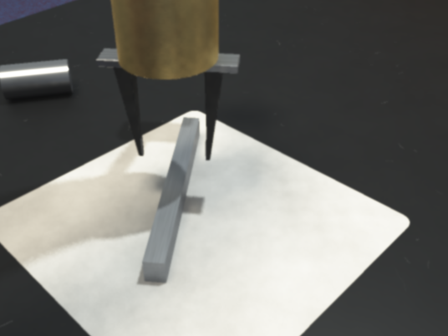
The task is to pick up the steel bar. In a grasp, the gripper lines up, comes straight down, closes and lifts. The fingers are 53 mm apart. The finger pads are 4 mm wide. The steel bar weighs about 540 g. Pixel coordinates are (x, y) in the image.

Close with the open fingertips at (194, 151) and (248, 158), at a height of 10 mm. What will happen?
A finger hits the steel bar on the way in.
